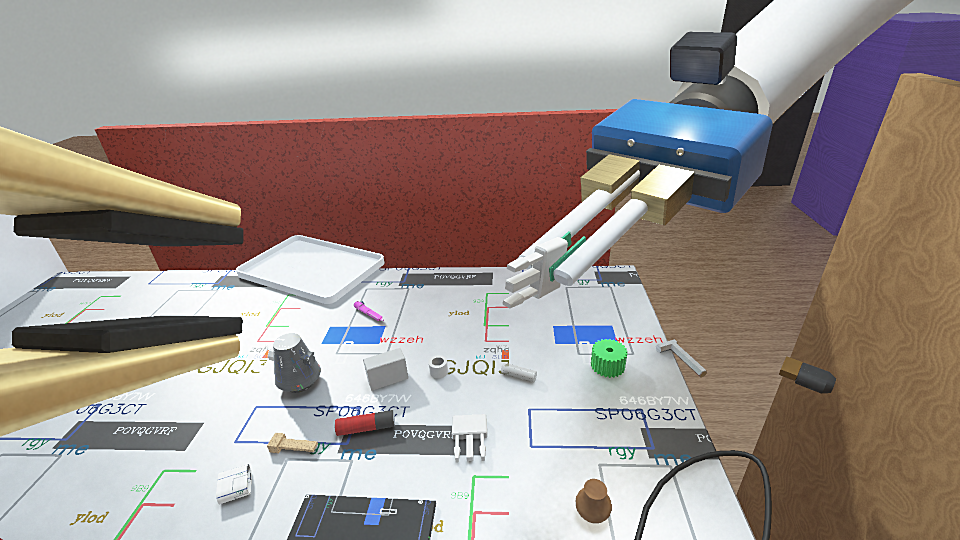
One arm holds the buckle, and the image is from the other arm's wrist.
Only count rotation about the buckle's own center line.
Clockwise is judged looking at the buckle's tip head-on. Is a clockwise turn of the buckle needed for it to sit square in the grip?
no

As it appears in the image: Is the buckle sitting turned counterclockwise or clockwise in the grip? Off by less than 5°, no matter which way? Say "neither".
neither
